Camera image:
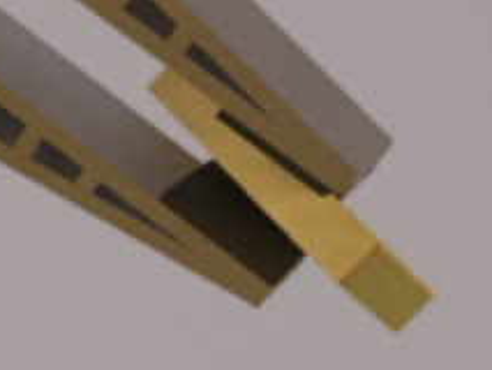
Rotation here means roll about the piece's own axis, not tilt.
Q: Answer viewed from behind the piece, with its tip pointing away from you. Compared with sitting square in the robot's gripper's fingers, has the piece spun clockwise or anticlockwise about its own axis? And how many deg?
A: Anticlockwise, 20°
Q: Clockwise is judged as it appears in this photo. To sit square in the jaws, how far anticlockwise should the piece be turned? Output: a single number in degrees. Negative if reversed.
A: 20
